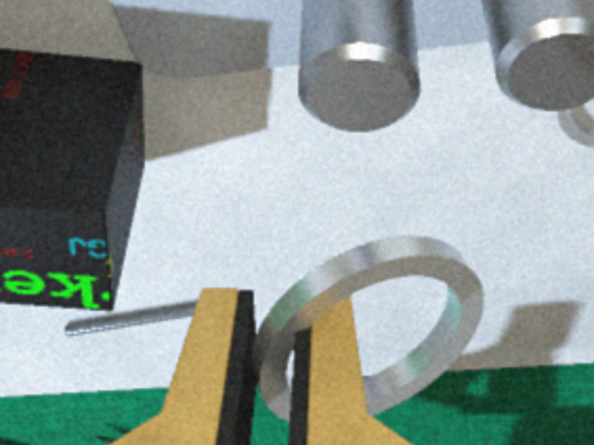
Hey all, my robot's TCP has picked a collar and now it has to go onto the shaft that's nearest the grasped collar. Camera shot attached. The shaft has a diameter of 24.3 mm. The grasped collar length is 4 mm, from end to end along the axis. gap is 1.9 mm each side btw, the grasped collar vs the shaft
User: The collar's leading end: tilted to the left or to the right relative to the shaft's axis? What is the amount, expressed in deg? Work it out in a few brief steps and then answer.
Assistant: Leading end at [365, 323]
10 mm back along its center line: [393, 376]
If it were straight, that would be at [366, 385]
The difference has a component of 26.9 px to the right
At about 7.02 px/mm, that's 26.9 / 7.02 = 3.8 mm
Its tail end leans asin(3.8 / 10) = 22° that way, so its leading end points to the left
Answer: 22 degrees left
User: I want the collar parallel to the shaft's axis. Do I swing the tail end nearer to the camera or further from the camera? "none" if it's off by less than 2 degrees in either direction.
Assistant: further
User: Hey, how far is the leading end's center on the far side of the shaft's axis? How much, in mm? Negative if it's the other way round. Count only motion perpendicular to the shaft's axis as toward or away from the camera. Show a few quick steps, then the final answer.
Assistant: Leading end at [365, 323], shaft at [359, 97]
Gap along the axis ≈ 50.7 mm
Pushed straight on, it lands at [360, 89]
Its miss has a component of 7.2 px nearer to the camera
Scale that way ≈ 3.68 px/mm
Offset = 7.2 / 3.68 = 2.0 mm
Answer: -2.0
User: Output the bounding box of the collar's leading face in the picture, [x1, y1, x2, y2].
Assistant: [251, 234, 470, 403]
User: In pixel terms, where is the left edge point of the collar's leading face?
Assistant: [251, 364]
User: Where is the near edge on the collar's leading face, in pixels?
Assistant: [358, 244]
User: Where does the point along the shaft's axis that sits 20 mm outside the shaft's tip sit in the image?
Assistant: [360, 175]
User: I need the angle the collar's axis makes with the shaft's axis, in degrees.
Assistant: 23
